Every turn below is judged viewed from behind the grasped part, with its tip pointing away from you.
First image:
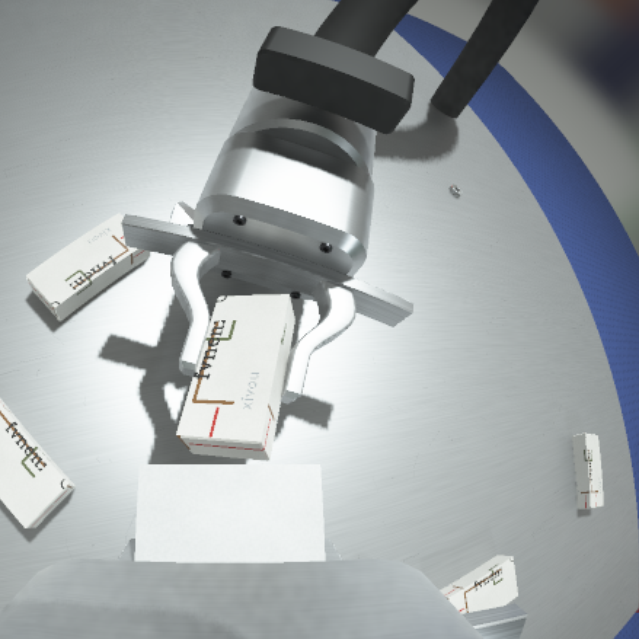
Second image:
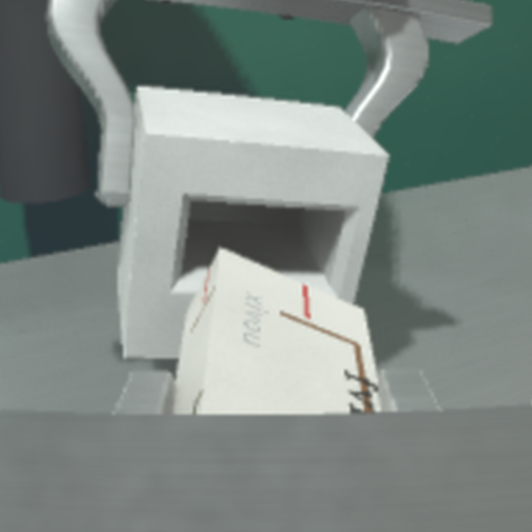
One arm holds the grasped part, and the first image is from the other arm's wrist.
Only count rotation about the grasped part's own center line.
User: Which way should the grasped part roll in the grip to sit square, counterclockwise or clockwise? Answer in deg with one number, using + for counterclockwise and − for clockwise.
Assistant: 27.1
